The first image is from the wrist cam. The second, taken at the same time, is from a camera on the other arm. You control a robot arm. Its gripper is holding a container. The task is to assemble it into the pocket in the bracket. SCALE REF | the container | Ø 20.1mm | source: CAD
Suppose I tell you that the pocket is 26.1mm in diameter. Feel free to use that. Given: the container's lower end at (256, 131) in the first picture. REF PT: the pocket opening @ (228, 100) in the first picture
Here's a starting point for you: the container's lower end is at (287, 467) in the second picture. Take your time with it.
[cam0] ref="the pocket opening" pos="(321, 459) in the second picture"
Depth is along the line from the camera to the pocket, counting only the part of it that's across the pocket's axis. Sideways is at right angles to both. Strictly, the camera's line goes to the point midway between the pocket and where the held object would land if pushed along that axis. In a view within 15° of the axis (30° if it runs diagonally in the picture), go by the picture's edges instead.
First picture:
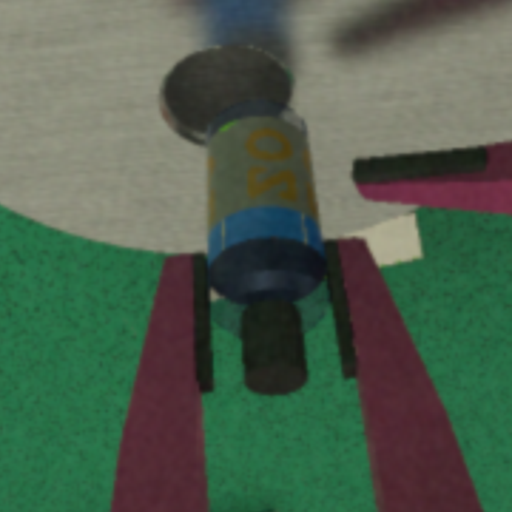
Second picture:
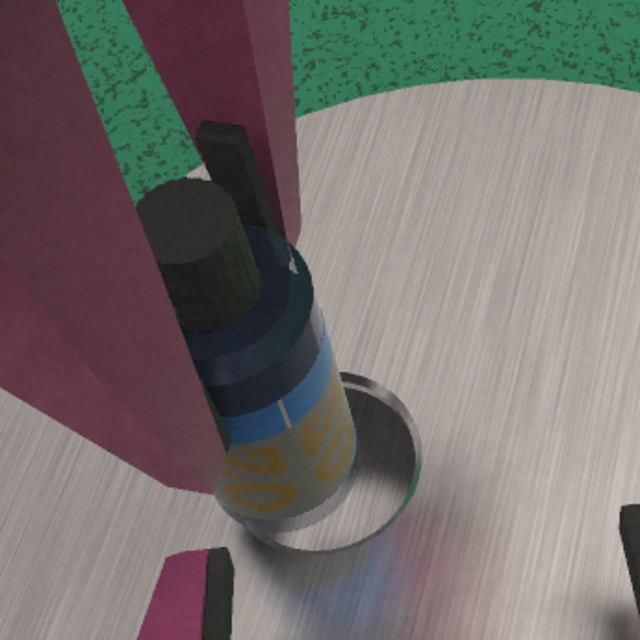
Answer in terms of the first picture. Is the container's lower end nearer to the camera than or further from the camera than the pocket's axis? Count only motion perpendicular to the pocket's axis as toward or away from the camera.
Further

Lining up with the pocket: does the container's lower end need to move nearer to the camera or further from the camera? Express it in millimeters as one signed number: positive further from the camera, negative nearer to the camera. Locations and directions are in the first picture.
-2.1
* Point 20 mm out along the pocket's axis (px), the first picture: (232, 172)
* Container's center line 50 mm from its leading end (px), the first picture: (273, 352)
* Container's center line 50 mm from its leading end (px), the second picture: (196, 252)
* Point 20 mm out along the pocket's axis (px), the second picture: (297, 393)
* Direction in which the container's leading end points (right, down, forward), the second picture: [0.02, 0.48, 0.88]
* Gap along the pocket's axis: 7.5 mm
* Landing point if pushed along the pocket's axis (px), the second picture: (296, 489)
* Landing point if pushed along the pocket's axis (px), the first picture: (254, 105)

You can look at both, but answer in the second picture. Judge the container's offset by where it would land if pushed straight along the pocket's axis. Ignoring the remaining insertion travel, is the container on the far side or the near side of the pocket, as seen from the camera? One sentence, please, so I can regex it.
It is on the near side.

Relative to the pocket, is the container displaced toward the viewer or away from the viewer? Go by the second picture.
Toward the viewer
